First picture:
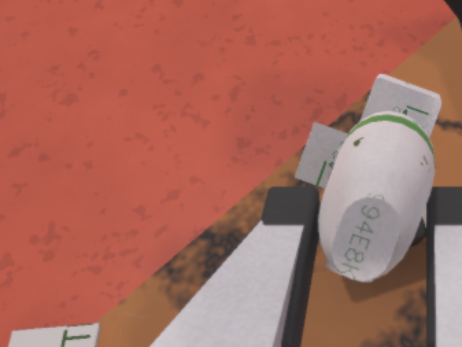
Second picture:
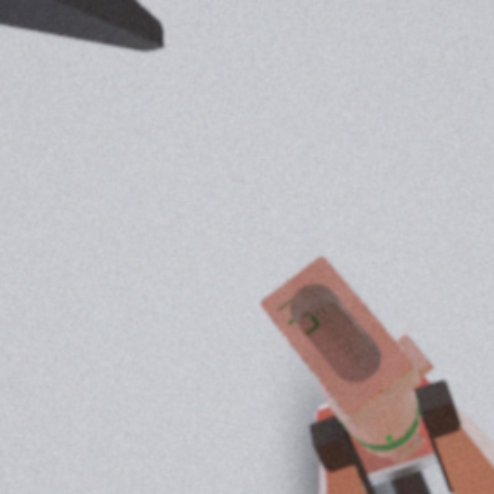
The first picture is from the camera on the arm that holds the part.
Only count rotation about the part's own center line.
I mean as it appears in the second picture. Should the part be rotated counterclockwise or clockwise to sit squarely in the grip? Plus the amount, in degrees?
clockwise, 20°
